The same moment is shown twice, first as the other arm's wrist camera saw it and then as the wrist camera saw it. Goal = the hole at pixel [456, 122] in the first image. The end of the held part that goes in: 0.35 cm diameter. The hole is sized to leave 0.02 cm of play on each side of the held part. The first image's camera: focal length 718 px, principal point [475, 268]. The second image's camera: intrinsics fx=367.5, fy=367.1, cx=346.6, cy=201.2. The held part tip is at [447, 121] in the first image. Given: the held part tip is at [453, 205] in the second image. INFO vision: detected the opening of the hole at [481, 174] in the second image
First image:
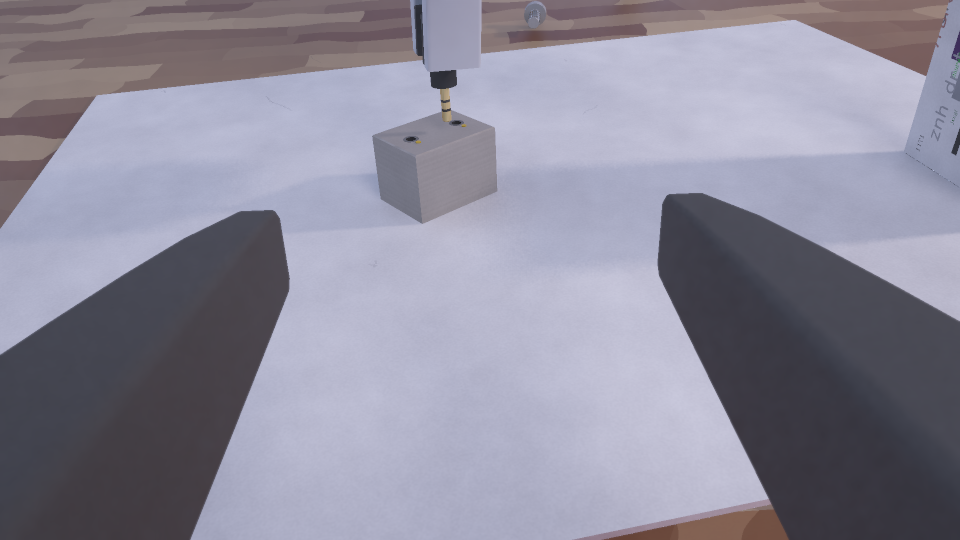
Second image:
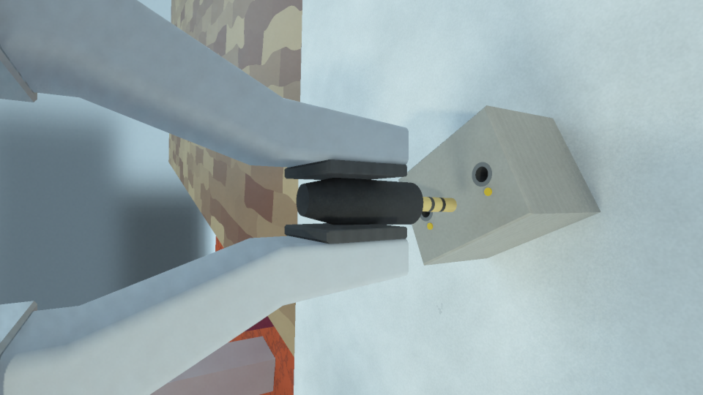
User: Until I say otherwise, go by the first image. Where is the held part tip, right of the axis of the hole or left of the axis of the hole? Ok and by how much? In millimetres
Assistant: 4 mm left
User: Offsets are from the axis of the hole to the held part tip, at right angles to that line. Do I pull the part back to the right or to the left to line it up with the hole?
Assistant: right
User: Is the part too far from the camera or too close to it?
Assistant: Too close to the camera, by 8 mm.
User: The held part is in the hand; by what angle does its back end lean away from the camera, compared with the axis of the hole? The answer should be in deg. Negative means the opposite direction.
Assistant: 1.6
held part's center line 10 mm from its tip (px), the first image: [445, 95]
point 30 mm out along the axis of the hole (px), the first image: [451, 46]
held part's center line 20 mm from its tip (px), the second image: [388, 202]
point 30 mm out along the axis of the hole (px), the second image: [380, 168]
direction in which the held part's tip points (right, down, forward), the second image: [0.87, 0.03, 0.50]
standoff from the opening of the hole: 4 mm
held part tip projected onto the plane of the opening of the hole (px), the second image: [465, 205]
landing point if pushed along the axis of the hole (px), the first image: [447, 131]
